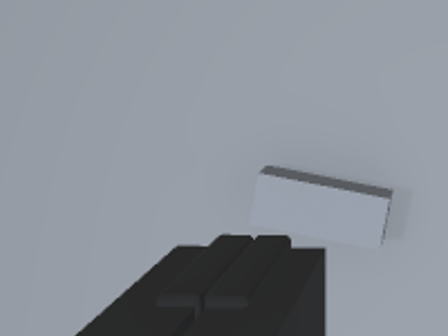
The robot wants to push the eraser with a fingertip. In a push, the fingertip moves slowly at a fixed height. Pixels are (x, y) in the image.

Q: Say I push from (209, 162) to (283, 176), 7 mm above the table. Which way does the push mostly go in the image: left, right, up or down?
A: right

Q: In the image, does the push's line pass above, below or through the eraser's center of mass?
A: Above it

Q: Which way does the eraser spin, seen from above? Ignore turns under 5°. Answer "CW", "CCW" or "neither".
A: CW
